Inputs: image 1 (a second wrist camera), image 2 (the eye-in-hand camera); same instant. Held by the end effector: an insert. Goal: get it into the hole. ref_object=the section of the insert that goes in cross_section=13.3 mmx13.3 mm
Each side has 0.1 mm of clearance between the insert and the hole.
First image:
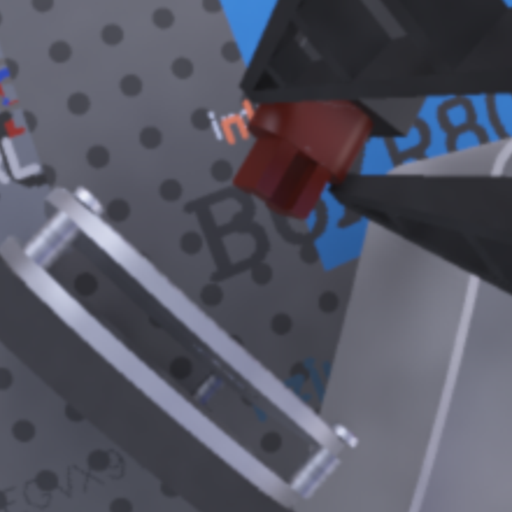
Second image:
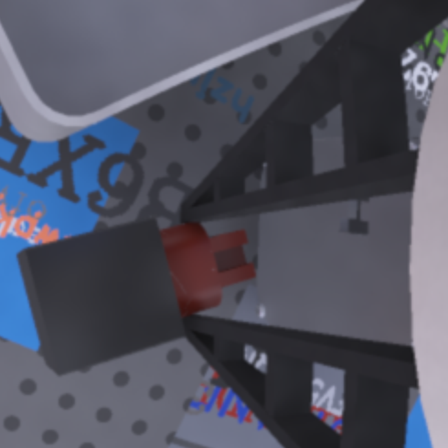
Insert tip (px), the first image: (267, 202)
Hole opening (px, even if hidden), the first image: (237, 359)
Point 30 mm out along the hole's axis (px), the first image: (338, 241)
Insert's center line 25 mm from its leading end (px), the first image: (325, 101)
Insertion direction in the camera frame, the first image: [-0.66, 0.70, -0.28]
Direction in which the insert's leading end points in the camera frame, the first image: [-0.50, 0.84, -0.19]
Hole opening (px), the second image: (354, 210)
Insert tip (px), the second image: (240, 254)
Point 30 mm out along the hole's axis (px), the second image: (260, 208)
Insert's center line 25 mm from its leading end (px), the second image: (158, 277)
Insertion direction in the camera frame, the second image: [0.96, -0.03, 0.26]
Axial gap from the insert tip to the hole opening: 29.1 mm
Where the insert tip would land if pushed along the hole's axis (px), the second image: (327, 252)
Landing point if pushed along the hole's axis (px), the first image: (172, 307)
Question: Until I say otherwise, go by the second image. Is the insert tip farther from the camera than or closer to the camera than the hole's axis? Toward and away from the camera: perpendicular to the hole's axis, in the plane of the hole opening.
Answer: Farther
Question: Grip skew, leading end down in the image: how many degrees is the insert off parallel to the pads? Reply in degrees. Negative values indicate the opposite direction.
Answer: -14
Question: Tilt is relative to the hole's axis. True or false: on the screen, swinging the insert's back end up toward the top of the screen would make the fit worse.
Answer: False
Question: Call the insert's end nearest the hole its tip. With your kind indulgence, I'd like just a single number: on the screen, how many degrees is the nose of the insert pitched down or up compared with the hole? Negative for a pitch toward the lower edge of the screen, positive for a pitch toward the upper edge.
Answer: +13°
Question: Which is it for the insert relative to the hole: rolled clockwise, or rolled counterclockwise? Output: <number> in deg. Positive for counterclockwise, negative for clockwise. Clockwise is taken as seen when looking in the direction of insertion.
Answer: 10
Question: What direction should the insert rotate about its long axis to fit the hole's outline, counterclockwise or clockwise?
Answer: Clockwise
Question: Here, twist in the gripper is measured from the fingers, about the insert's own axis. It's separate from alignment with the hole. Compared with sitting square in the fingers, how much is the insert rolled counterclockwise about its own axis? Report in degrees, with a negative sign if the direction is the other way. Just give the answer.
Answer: 2
